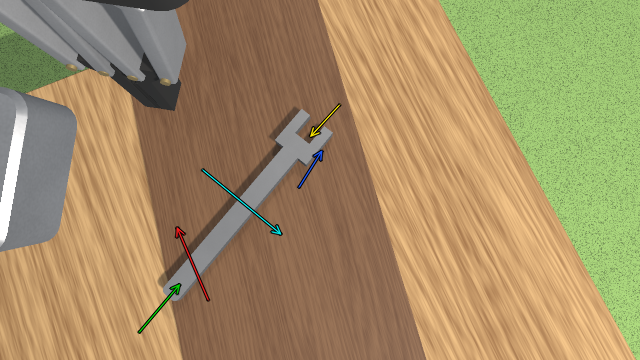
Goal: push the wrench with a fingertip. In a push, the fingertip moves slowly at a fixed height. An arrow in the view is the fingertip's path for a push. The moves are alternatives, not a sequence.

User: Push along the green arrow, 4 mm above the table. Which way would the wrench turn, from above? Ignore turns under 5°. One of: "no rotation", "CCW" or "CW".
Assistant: no rotation

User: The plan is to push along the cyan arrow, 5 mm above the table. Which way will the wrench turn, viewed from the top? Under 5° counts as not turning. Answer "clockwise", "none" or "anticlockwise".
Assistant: anticlockwise
